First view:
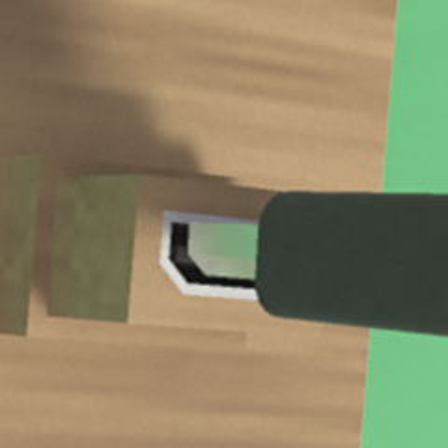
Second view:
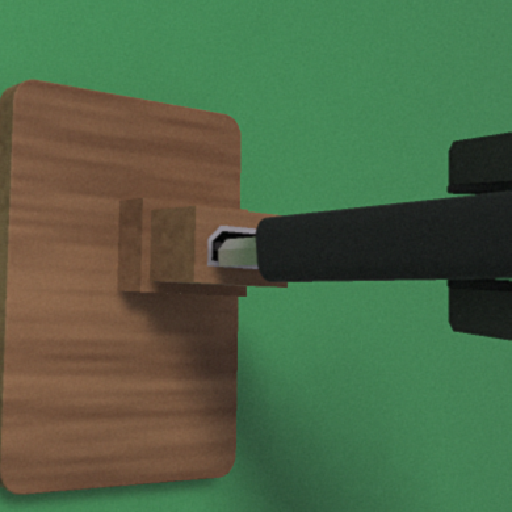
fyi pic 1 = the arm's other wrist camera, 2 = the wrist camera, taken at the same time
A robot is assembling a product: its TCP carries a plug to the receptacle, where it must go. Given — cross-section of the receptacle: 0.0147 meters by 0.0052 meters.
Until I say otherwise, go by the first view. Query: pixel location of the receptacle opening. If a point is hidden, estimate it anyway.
(233, 258)
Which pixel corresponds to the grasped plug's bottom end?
(248, 249)
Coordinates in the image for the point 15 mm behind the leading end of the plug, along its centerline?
(408, 259)
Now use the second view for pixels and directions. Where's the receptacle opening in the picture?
(243, 247)
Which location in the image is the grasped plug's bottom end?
(247, 252)
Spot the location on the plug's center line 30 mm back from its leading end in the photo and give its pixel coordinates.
(441, 240)
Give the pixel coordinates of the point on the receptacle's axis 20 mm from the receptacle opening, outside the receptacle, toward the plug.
(359, 244)
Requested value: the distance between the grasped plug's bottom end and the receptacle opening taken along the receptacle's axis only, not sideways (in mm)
1 mm
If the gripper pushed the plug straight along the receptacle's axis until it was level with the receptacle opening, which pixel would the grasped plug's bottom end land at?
(241, 252)
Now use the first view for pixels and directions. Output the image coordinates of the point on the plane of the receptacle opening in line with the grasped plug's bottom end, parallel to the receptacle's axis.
(237, 248)
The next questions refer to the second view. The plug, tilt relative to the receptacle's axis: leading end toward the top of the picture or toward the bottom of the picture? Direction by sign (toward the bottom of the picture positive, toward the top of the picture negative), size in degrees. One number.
2
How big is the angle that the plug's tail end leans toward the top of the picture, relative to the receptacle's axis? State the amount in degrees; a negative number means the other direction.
2
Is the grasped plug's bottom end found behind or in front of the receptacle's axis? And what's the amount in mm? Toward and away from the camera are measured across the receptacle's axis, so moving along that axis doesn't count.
0 mm
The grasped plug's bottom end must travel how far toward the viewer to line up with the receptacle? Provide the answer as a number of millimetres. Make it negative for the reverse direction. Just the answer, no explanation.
0
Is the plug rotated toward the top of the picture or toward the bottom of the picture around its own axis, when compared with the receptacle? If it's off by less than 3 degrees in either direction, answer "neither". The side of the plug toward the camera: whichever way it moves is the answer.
Down
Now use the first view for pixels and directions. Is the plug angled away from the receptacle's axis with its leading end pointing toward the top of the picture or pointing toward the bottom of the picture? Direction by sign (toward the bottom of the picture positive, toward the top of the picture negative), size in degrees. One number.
-2
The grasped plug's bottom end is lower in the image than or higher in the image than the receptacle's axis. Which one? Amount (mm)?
Higher, 1 mm
